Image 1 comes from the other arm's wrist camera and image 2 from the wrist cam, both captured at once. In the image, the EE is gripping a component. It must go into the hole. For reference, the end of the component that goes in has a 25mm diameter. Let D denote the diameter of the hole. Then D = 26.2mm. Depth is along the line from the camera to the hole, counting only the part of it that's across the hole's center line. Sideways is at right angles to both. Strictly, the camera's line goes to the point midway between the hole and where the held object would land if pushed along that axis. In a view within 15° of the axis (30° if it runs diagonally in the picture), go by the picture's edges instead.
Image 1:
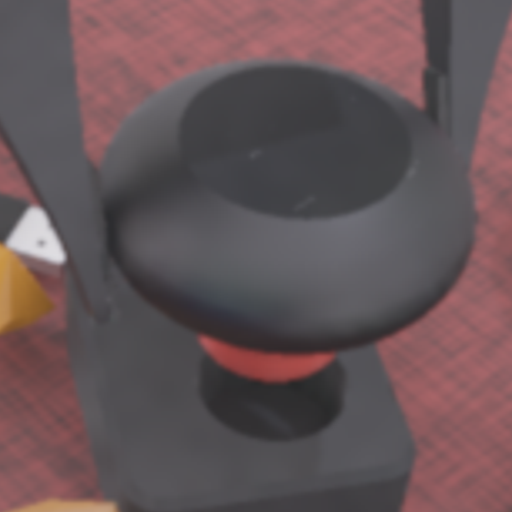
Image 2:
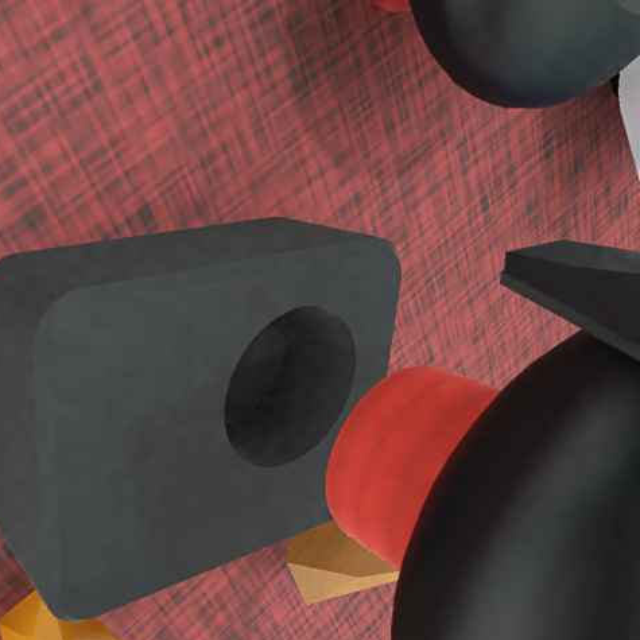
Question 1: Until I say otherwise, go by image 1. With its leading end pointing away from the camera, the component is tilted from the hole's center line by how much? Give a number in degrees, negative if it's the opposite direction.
0
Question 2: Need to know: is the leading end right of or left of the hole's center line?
Left
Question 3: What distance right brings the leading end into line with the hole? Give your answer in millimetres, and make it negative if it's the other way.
1.8
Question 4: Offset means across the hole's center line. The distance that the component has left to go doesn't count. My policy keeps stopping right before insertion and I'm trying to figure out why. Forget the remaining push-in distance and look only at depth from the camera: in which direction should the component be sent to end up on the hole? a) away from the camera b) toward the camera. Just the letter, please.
a
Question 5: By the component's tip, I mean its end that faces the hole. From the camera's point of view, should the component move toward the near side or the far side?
Toward the far side.
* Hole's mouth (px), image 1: (272, 382)
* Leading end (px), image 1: (269, 324)
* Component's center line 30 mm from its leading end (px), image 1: (289, 183)
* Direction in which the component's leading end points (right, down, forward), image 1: [-0.06, 0.60, 0.80]
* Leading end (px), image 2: (391, 450)
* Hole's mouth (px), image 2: (293, 389)
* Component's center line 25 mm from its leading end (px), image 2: (611, 564)
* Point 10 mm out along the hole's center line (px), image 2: (346, 416)
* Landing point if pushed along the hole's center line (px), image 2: (299, 402)
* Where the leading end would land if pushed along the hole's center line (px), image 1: (260, 391)
